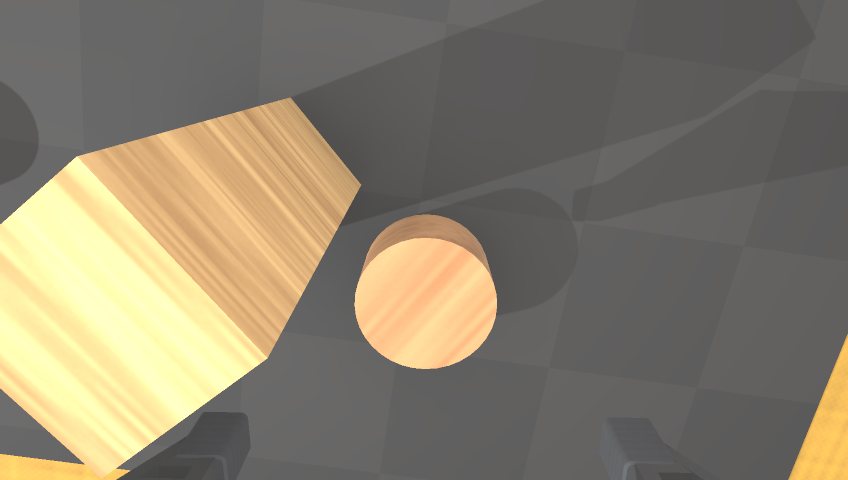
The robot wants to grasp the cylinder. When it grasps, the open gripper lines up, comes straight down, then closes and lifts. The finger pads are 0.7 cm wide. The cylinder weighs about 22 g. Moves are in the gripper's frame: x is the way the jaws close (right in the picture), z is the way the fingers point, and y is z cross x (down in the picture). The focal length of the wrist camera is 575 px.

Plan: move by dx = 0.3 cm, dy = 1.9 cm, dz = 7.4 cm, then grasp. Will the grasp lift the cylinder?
No

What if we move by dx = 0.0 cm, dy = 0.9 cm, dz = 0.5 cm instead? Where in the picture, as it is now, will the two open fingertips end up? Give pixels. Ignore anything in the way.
(259, 451) and (590, 455)
